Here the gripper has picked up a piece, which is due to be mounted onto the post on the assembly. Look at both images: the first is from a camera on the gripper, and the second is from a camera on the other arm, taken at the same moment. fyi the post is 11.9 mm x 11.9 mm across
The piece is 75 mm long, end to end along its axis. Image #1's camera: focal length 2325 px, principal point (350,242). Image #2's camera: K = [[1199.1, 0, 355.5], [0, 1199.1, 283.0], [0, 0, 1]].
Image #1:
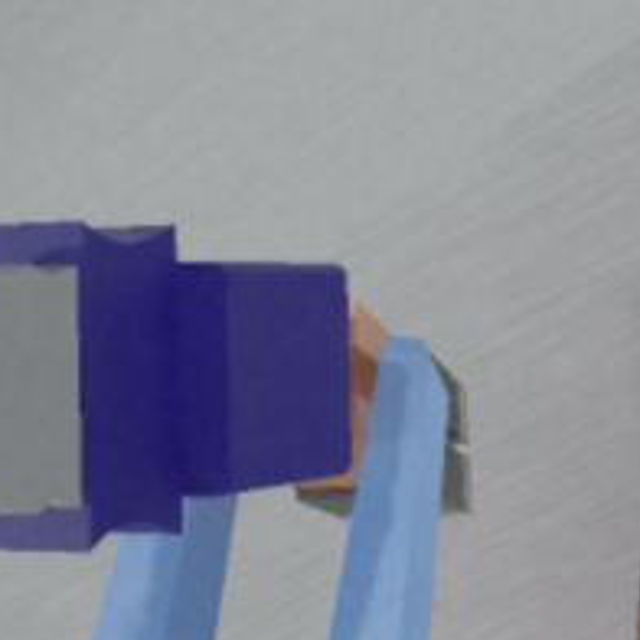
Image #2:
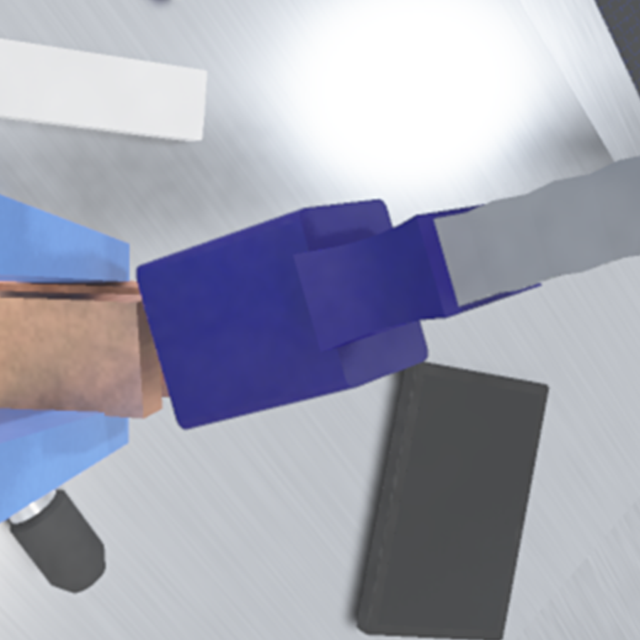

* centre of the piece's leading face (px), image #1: (257,370)
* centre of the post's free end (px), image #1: (285,374)
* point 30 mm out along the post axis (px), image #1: (207,322)
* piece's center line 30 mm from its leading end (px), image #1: (50,385)
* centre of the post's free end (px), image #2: (169,348)
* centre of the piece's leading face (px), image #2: (205,336)
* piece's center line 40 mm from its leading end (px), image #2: (563,229)
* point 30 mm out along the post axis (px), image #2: (447,362)
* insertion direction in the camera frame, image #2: [-0.94, -0.03, 0.35]
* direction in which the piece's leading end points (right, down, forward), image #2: [-0.83, 0.25, 0.50]
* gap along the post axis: 4 mm
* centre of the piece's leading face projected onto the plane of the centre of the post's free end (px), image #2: (167,334)
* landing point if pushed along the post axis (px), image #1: (267,376)
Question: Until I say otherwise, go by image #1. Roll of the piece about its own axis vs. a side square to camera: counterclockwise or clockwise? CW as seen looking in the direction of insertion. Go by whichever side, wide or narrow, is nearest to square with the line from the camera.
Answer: clockwise
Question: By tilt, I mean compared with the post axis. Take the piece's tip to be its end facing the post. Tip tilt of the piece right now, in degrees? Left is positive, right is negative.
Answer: -17°
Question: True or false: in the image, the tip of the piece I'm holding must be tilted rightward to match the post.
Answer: False
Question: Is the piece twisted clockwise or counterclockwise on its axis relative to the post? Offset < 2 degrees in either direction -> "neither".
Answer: clockwise
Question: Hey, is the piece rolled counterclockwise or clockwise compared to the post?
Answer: clockwise
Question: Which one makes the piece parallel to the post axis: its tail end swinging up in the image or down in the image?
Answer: up
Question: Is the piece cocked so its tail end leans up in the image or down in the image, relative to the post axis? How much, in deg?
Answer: down, 8 degrees
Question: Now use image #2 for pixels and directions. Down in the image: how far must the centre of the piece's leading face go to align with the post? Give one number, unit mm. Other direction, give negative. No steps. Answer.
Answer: 1
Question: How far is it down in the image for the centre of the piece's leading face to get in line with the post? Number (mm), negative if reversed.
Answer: 1
